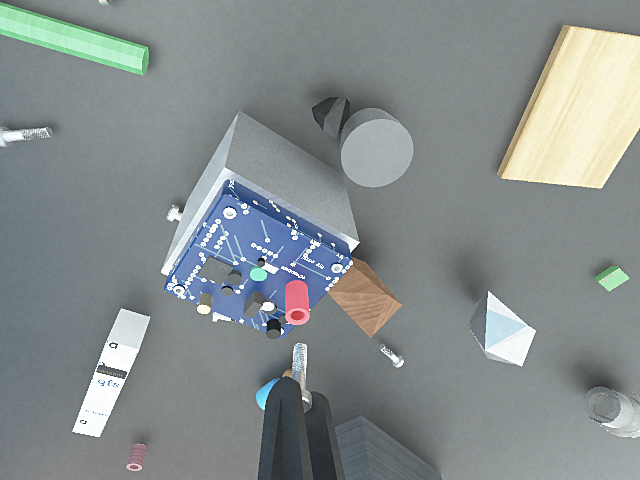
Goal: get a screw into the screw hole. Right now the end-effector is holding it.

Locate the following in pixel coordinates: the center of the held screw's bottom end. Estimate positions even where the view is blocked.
x=300, y=347
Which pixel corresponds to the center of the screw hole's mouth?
x=297, y=316
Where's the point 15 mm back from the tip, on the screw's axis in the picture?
x=298, y=380
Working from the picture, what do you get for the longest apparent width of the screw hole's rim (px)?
14 px
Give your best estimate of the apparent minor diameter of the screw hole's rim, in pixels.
10 px
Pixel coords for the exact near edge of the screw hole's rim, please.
x=297, y=311
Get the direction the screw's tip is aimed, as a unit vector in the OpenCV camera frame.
[0.03, -0.58, 0.82]
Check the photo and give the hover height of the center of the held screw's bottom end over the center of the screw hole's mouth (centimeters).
1.14 cm
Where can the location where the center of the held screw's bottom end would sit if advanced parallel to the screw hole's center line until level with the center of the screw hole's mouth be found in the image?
x=299, y=324
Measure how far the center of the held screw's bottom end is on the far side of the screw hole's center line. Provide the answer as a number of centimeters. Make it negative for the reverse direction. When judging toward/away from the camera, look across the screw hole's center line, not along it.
0.42
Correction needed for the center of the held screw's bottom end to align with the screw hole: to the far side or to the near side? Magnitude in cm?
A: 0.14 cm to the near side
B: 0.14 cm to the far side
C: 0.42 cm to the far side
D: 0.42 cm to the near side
D
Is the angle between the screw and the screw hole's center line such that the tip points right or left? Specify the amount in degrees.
right, 5 degrees
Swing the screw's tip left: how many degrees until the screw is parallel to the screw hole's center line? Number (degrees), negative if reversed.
5
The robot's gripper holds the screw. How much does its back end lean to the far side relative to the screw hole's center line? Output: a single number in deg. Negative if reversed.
-2
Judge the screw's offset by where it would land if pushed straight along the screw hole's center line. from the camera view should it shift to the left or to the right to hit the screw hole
to the left
